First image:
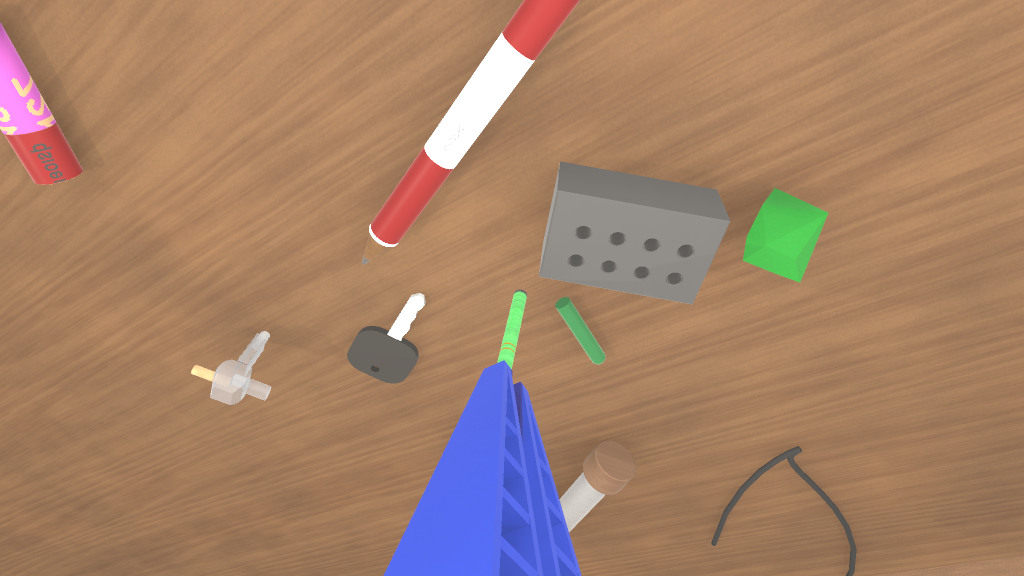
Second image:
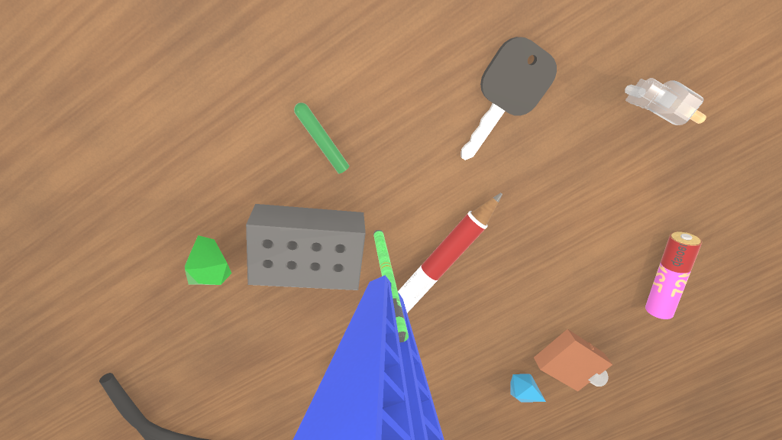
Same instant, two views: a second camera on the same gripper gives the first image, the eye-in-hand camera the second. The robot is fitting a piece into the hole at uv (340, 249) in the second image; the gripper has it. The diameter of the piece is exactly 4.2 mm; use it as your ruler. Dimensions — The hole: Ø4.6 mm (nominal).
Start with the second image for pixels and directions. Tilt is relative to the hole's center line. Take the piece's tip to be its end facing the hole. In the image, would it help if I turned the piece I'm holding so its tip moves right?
Yes
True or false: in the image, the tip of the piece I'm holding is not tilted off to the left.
False
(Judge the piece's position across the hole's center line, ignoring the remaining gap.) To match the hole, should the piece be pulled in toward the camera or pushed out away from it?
Pushed out
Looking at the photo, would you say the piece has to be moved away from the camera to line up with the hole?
Yes
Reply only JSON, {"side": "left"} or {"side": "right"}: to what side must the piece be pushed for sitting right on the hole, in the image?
{"side": "left"}
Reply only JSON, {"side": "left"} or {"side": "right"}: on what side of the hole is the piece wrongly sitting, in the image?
{"side": "right"}
